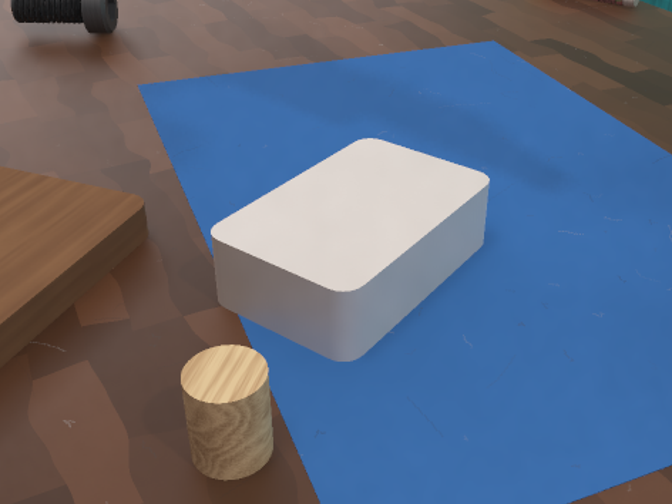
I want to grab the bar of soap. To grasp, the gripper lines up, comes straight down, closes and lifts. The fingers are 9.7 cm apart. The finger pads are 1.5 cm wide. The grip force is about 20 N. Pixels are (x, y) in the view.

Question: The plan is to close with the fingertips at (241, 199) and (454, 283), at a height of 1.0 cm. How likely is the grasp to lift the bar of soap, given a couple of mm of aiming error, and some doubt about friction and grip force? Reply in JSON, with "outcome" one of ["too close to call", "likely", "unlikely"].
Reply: {"outcome": "likely"}
